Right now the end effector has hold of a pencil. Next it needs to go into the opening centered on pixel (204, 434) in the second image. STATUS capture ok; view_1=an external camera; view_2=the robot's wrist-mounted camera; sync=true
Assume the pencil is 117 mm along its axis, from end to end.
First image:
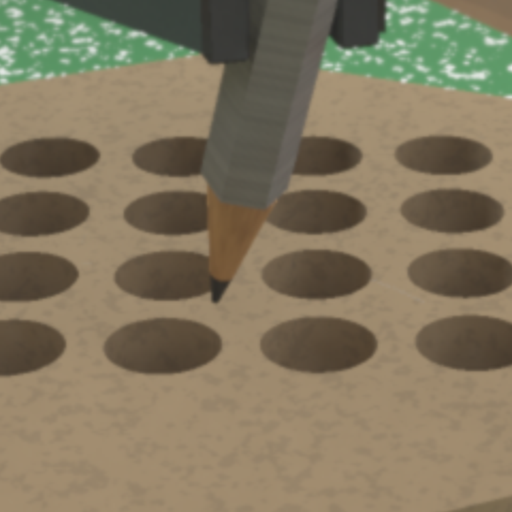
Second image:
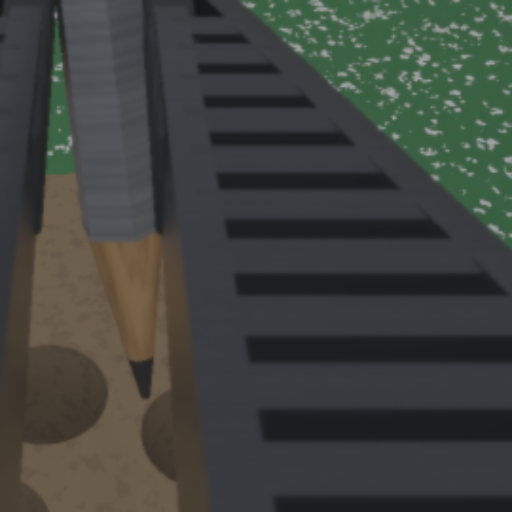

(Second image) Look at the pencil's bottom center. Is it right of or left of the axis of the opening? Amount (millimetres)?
Left, 7 mm
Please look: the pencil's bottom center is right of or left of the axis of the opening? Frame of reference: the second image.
Left
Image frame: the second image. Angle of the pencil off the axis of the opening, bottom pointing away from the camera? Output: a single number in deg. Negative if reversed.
-18
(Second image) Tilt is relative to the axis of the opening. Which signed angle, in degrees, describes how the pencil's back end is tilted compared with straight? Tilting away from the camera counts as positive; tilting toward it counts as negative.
+18°
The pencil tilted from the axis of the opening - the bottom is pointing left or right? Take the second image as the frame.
Right
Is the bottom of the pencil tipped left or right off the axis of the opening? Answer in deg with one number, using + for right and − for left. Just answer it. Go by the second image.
8
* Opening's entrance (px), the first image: (163, 345)
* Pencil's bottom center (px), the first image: (215, 300)
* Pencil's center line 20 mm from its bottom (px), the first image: (244, 179)
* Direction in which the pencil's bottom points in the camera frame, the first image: [-0.24, 0.65, 0.72]
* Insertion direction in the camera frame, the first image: [-0.02, 0.84, 0.54]
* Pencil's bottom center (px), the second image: (145, 397)
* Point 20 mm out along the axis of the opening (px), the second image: (210, 294)
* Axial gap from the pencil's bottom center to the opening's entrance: 5 mm
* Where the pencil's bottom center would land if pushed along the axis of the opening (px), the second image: (145, 432)
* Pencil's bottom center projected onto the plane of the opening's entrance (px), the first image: (216, 337)
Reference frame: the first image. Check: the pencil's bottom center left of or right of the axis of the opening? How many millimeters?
Right, 7 mm
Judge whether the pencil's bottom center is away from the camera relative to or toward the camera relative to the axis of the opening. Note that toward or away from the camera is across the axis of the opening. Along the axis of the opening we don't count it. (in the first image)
Away
